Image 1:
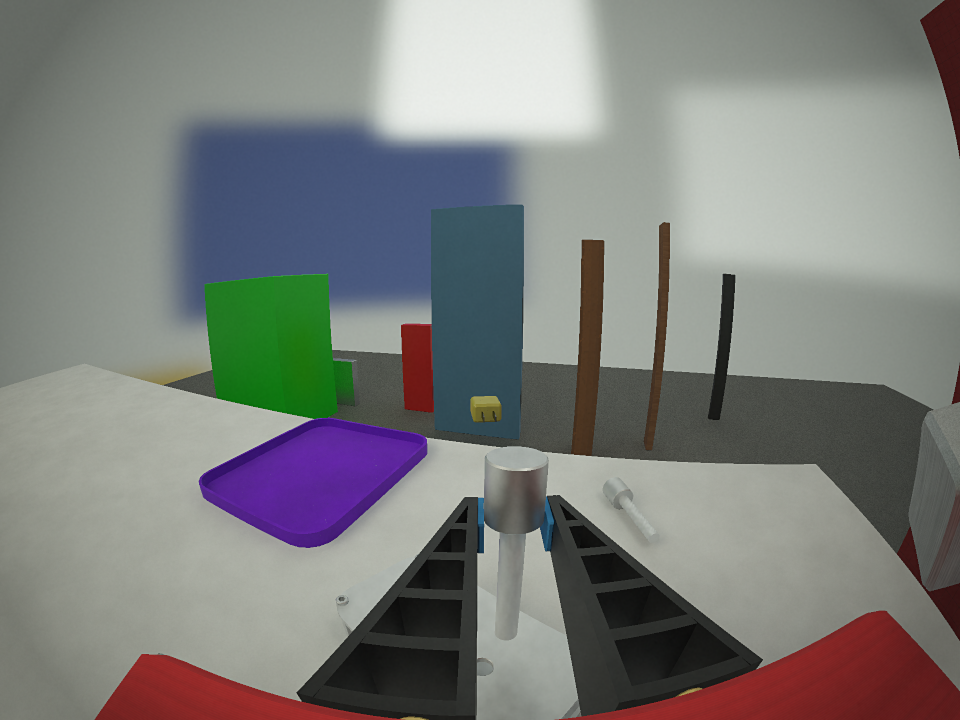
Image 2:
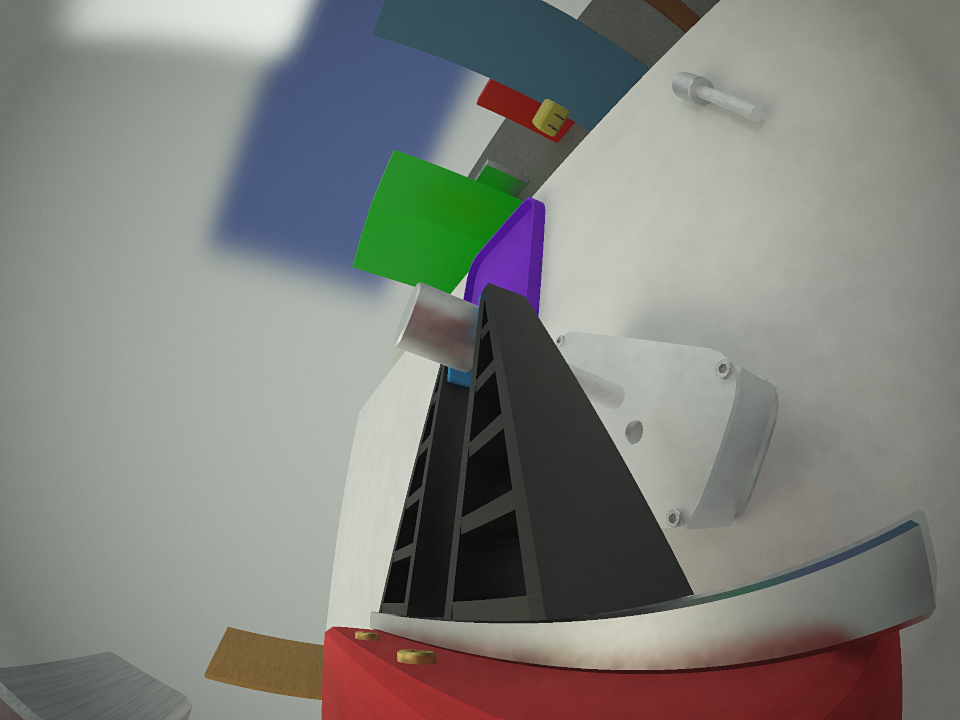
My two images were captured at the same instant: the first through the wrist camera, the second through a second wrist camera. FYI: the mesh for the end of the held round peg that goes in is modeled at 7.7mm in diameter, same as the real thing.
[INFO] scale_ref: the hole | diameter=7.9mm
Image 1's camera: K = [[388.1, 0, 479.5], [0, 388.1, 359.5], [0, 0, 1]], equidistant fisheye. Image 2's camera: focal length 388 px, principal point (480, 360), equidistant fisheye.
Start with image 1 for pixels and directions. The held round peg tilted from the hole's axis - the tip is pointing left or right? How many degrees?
left, 0.5 degrees

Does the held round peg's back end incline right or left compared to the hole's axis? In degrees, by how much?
right, 0.5 degrees

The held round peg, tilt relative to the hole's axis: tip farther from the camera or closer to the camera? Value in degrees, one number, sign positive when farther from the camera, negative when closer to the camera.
-5.2

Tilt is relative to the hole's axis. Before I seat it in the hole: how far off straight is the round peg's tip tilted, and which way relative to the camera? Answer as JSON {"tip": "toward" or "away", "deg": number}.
{"tip": "toward", "deg": 5.2}

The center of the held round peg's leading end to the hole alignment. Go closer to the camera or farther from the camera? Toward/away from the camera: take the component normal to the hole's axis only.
closer

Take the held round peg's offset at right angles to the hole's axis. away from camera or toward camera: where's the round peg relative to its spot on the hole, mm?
away from camera, 5.8 mm

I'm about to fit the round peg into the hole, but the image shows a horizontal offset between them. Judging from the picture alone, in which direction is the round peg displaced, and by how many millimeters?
Right, 7.8 mm.

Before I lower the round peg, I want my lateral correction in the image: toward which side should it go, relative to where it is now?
The left.

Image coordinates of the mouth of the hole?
(482, 666)

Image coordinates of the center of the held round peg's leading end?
(505, 632)

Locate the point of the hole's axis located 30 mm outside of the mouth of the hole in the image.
(482, 618)

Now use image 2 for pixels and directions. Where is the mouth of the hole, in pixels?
(634, 431)

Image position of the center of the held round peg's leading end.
(616, 397)

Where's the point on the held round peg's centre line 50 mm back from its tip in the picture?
(469, 338)

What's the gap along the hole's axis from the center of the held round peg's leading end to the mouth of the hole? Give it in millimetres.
14.8 mm

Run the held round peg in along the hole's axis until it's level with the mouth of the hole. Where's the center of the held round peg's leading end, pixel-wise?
(647, 406)

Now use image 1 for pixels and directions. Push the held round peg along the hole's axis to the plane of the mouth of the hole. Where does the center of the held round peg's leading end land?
(504, 655)
